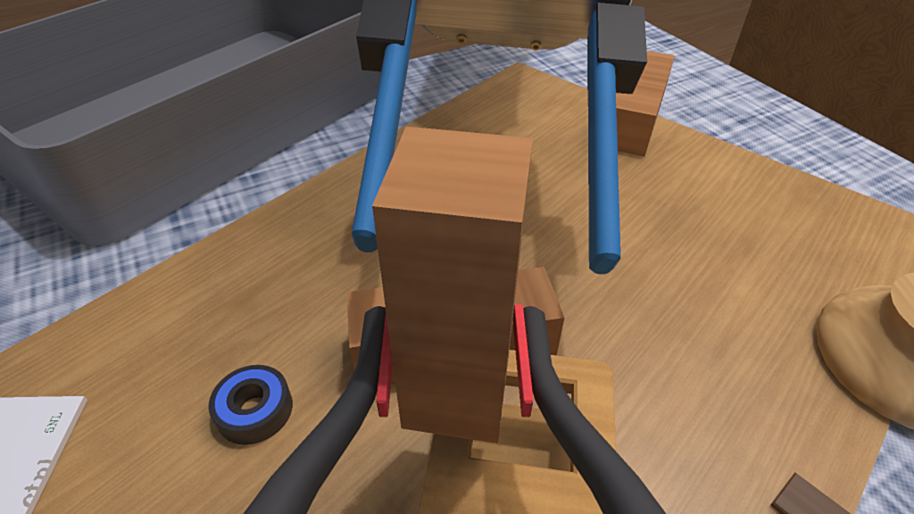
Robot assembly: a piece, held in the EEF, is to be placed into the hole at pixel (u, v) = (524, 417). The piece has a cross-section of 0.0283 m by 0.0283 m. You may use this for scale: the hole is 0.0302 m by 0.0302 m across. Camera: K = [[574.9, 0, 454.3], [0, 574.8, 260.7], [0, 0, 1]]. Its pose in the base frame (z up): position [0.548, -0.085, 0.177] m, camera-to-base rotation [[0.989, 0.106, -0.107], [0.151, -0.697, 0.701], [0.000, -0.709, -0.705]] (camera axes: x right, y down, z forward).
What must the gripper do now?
Move the piece 21.2 mm right and 1.0 mm to the near side. Then guide it straight in.
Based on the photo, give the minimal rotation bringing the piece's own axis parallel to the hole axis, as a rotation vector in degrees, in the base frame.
[0, 0, 0]
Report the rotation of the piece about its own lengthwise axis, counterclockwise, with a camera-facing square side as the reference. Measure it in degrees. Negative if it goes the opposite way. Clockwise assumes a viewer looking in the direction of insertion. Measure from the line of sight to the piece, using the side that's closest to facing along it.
-9
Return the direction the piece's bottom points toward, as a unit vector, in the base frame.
[0.00, 0.00, -1.00]
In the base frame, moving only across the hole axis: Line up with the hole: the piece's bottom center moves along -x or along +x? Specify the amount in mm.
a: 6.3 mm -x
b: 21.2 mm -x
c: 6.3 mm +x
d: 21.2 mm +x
d
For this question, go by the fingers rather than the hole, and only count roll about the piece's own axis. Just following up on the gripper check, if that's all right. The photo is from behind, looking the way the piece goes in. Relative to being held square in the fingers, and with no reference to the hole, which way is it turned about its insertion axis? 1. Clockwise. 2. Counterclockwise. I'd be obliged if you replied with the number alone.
1
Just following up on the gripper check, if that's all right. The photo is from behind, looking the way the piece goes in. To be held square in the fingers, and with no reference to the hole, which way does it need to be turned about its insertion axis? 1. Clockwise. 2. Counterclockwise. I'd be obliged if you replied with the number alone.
2
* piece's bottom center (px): (457, 393)
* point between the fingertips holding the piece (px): (454, 312)
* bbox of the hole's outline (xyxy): [469, 370, 574, 470]
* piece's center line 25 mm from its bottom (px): (457, 344)
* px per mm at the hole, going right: 3.3
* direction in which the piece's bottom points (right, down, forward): [0.00, 0.71, 0.70]
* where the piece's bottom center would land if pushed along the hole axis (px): (457, 407)
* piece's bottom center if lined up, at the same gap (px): (526, 404)
